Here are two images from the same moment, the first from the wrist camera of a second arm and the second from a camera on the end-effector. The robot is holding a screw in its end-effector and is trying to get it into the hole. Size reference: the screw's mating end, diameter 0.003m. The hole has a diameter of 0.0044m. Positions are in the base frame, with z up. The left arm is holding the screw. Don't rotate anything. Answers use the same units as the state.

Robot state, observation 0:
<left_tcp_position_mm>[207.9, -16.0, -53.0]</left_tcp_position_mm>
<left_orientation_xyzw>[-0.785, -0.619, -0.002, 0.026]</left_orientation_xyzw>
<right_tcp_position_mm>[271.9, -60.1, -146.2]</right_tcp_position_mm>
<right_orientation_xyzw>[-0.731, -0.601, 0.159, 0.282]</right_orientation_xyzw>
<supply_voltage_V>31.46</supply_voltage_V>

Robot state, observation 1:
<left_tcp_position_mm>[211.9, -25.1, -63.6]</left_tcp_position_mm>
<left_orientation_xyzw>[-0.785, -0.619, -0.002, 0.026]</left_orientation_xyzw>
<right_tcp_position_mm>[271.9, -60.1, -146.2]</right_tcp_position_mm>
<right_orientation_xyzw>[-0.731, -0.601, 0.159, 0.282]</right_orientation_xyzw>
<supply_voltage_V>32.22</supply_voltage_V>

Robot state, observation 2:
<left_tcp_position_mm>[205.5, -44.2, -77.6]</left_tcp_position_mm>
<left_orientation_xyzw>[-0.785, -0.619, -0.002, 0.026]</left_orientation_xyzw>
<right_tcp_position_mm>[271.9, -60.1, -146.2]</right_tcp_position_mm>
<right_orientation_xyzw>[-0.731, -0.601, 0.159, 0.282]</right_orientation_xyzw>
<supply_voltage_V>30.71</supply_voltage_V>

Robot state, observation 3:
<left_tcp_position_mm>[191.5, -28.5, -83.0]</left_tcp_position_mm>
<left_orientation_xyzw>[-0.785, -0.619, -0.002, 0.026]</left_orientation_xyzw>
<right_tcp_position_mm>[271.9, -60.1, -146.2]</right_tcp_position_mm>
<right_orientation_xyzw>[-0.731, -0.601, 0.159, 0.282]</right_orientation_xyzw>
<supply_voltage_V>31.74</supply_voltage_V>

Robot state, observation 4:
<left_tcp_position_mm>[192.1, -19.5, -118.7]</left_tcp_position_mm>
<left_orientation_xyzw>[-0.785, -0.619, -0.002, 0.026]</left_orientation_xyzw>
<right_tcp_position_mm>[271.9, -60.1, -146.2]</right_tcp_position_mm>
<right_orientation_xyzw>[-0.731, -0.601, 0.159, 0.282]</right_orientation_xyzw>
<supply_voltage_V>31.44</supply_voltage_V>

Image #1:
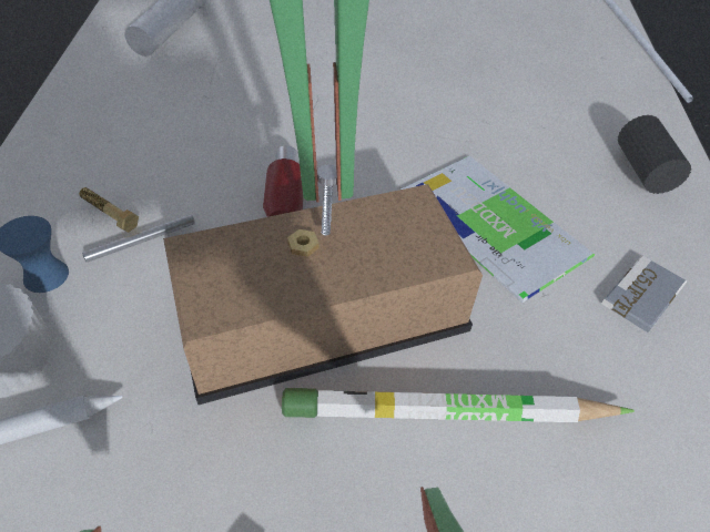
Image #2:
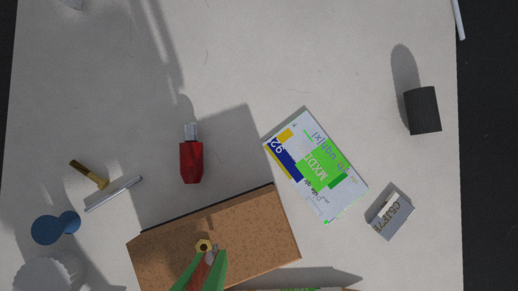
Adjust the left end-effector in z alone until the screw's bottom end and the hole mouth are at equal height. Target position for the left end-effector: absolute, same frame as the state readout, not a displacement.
[192.1, -19.5, -121.2]

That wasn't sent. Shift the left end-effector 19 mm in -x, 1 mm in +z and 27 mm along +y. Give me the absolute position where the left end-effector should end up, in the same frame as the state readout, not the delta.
[173.1, 7.5, -117.7]
